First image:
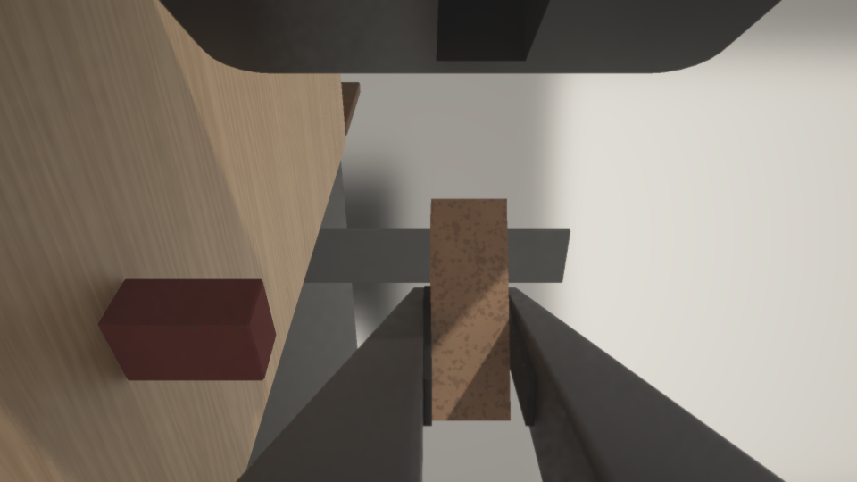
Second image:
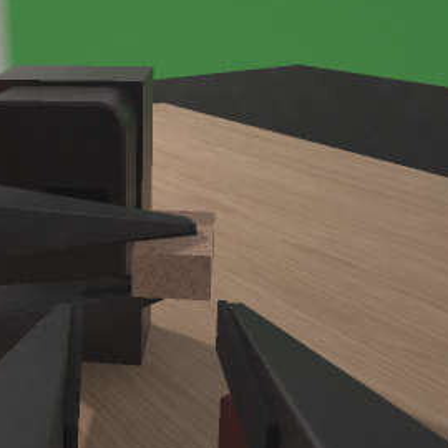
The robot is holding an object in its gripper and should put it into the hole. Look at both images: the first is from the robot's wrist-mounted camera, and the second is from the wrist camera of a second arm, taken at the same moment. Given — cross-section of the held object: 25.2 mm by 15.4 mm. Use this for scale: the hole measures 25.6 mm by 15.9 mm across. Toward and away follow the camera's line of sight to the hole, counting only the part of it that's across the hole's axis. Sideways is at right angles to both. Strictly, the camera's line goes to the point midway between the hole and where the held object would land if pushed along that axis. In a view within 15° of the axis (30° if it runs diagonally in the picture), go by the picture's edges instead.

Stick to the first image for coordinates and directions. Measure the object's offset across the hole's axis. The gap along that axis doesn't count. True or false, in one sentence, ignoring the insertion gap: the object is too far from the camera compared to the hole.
True, it is too far from the camera.

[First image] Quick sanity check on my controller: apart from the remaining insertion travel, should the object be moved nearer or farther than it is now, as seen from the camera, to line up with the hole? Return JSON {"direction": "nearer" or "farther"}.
{"direction": "nearer"}

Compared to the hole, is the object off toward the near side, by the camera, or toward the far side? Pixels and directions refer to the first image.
Toward the far side, 43 mm.

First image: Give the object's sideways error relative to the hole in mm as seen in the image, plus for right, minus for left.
-5 mm

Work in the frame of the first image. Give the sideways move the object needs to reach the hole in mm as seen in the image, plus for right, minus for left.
+5 mm

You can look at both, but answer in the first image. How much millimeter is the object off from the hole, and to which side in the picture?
5 mm to the left
